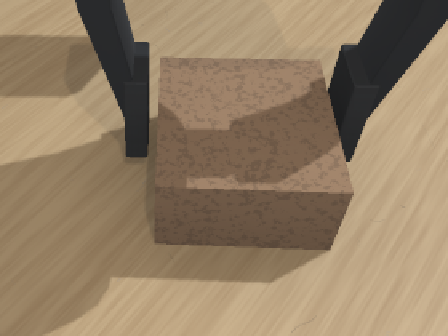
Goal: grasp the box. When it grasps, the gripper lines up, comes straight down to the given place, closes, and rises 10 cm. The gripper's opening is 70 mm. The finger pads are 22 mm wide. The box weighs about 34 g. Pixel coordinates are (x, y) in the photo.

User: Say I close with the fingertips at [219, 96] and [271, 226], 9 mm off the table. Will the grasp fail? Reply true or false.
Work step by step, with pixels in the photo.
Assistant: Way in: a finger hits the box at [318, 183].
Answer: true
